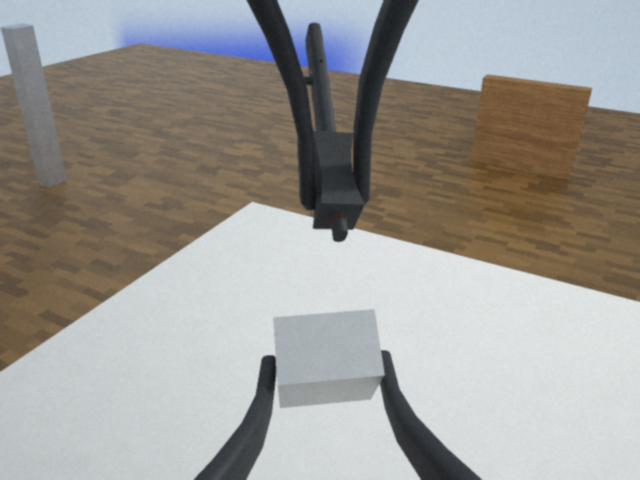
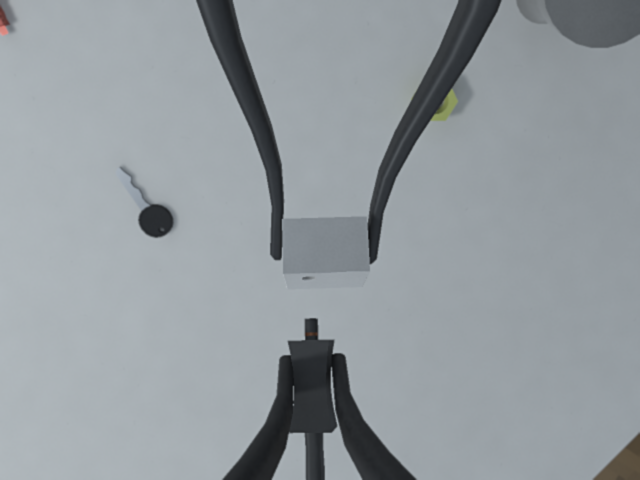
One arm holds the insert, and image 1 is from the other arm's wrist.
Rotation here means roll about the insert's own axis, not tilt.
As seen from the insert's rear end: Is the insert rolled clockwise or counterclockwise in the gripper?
Counterclockwise
